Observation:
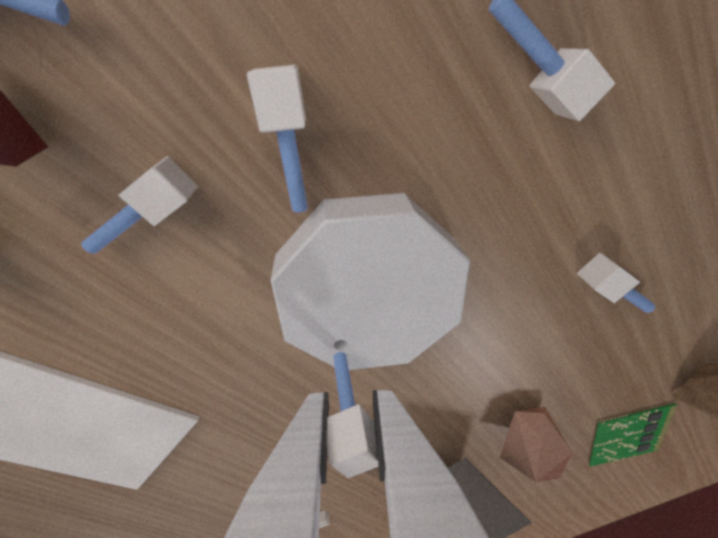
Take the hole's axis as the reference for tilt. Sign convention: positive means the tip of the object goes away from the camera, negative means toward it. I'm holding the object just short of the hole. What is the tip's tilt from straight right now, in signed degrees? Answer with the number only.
-4
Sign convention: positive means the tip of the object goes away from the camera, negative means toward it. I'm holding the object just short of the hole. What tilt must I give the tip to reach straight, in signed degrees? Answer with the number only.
4
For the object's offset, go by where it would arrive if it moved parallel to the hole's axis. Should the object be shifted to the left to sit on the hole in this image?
No
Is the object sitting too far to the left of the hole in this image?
Yes
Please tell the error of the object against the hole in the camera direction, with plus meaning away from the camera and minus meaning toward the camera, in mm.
+3.1 mm
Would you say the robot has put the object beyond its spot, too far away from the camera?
Yes
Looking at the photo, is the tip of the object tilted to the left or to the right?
To the left.
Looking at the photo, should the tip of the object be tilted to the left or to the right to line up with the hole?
To the right.
